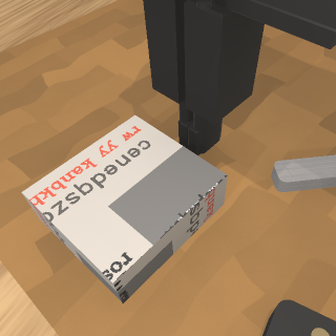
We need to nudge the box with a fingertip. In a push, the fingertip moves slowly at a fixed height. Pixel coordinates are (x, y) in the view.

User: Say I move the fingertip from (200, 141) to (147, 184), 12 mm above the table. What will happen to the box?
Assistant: It slides along with almost no turn.
